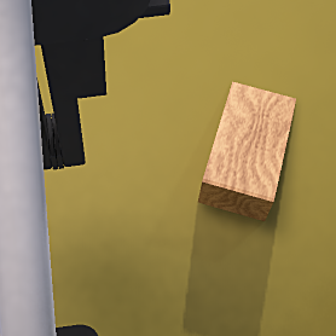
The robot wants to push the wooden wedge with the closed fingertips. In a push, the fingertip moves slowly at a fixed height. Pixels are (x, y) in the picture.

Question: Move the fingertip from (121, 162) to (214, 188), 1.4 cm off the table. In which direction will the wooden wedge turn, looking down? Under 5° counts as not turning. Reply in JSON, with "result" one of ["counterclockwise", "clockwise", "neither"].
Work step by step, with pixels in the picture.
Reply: In the picture, it goes mostly right.
The center of mass is at (245, 159).
The push's line passes below the center of mass.
Pushing right, below the center of mass, turns it counterclockwise.
Answer: {"result": "counterclockwise"}
